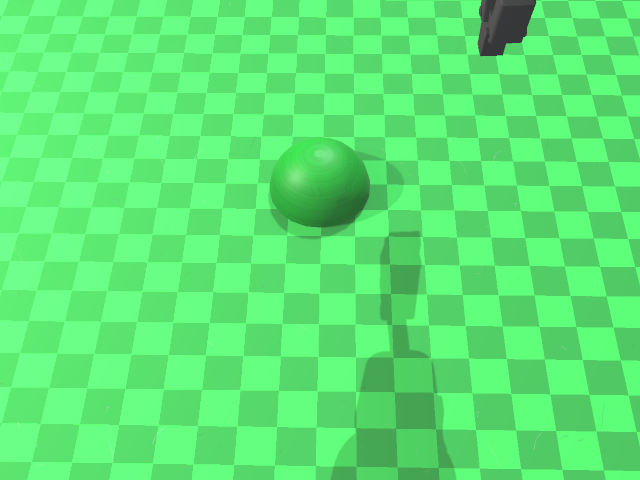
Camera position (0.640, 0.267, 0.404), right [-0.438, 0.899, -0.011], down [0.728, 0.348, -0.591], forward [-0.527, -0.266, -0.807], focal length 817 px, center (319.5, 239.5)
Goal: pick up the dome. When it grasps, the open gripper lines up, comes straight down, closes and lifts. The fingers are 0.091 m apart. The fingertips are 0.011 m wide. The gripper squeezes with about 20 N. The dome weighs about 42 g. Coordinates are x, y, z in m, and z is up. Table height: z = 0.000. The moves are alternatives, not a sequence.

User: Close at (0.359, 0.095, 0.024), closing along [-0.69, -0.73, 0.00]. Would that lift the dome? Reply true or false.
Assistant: false

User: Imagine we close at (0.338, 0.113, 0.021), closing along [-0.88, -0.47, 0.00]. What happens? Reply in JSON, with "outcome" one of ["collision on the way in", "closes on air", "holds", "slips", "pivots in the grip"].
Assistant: {"outcome": "slips"}
